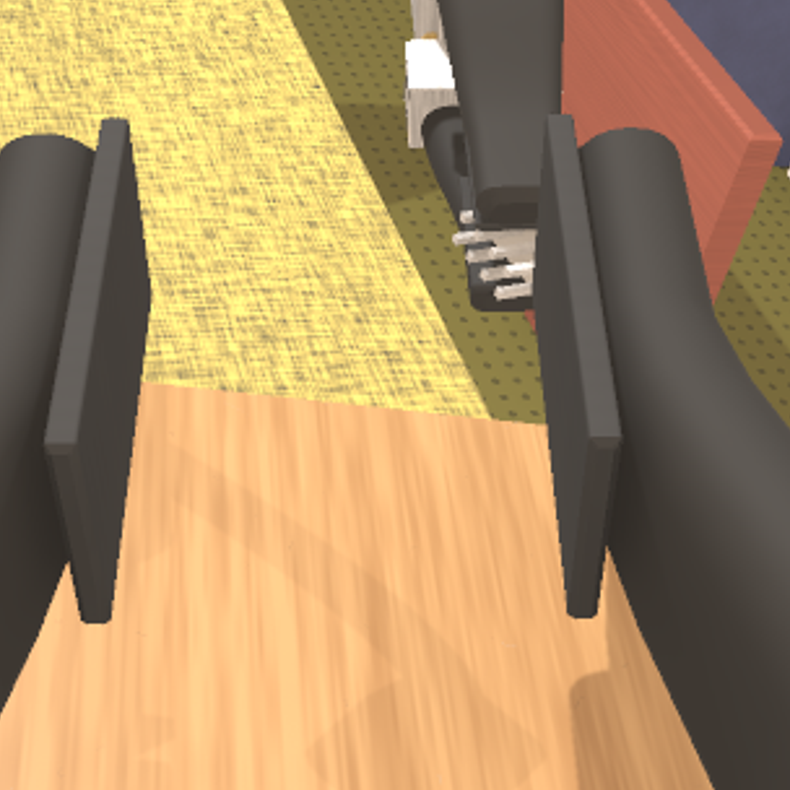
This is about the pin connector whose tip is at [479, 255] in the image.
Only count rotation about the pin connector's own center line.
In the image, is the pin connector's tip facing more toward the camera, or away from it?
Toward
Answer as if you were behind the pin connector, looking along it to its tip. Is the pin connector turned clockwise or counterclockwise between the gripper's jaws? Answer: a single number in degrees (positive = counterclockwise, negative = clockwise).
0
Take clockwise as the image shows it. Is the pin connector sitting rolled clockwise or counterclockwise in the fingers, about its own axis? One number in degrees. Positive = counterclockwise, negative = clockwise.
0
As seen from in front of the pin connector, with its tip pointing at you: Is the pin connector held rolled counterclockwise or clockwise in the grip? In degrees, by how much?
0°
